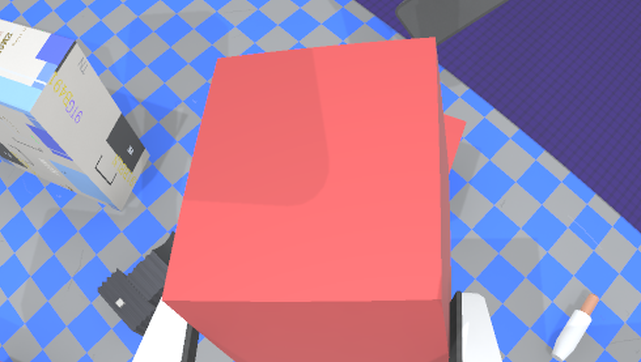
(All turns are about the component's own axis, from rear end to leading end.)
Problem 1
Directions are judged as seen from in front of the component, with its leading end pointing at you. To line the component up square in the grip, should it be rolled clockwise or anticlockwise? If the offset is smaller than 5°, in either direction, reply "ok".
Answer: anticlockwise
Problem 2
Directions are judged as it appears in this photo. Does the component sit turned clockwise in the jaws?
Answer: no
